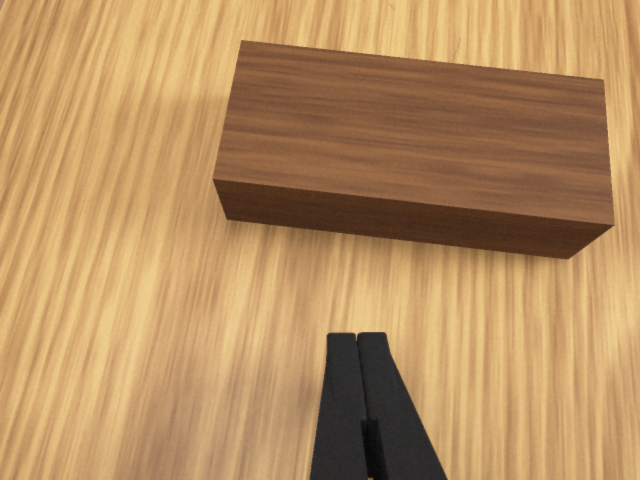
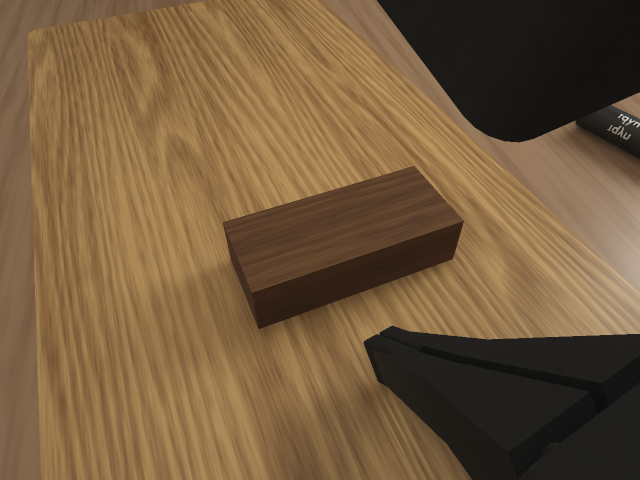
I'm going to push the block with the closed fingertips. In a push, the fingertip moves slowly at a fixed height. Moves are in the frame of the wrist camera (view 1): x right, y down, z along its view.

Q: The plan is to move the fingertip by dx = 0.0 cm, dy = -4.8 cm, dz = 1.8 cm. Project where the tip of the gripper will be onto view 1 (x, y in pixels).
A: [352, 146]

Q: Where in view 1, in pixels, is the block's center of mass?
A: [408, 152]

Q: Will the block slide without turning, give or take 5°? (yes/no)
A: no
